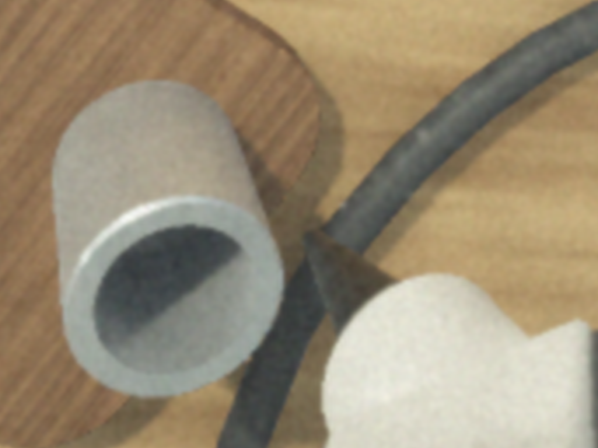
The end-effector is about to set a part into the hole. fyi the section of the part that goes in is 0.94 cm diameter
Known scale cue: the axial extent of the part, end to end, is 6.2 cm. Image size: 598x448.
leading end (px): (312, 238)
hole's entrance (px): (176, 299)
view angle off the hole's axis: 31°

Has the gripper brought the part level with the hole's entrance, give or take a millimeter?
yes
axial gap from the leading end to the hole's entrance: 0.3 mm
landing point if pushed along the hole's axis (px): (311, 236)

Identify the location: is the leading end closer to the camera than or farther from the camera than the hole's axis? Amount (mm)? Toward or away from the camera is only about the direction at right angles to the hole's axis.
closer, 0.6 mm

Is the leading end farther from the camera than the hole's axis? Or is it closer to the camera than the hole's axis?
closer

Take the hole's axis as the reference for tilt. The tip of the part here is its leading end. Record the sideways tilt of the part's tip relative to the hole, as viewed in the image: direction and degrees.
Left, 9°
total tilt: 9°
